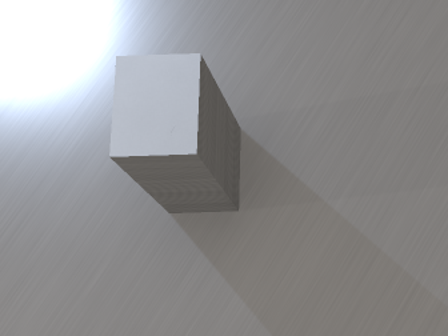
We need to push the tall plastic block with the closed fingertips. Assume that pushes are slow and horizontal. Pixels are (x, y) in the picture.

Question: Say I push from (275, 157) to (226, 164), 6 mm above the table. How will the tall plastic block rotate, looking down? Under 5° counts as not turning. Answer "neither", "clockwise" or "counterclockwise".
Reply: neither
